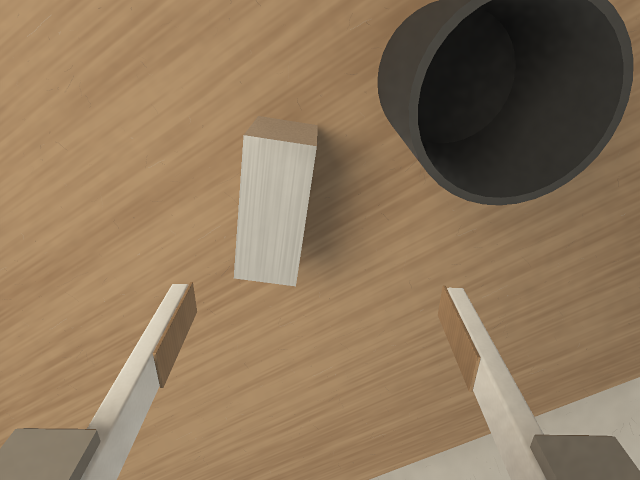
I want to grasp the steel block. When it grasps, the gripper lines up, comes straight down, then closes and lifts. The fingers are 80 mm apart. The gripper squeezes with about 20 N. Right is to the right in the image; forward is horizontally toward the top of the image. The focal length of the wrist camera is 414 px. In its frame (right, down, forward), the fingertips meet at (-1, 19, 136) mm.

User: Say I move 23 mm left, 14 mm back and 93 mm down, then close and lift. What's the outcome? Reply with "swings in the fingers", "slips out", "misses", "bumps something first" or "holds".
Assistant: misses
